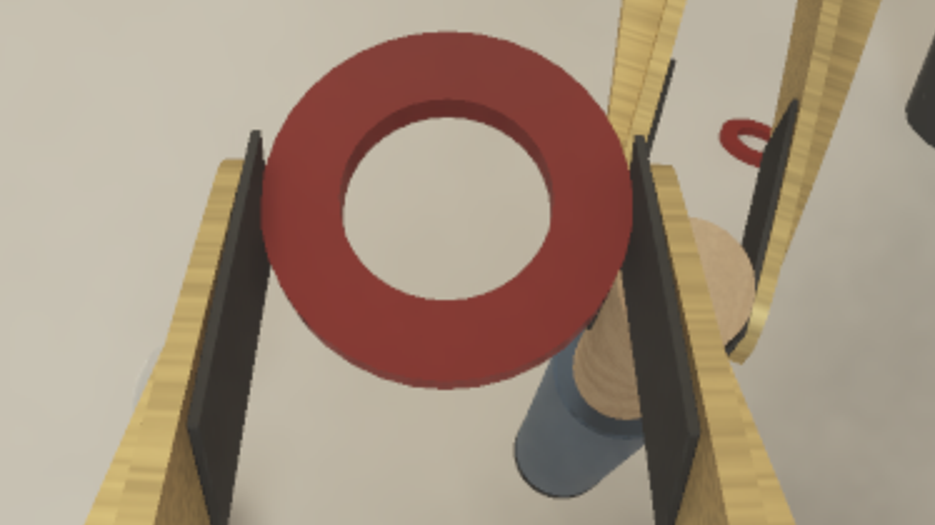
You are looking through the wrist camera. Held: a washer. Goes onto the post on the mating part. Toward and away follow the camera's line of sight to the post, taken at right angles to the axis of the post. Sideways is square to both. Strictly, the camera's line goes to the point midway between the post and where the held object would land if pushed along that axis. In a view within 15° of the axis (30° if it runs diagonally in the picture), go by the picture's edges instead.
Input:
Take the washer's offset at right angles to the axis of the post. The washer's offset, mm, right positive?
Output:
-29 mm
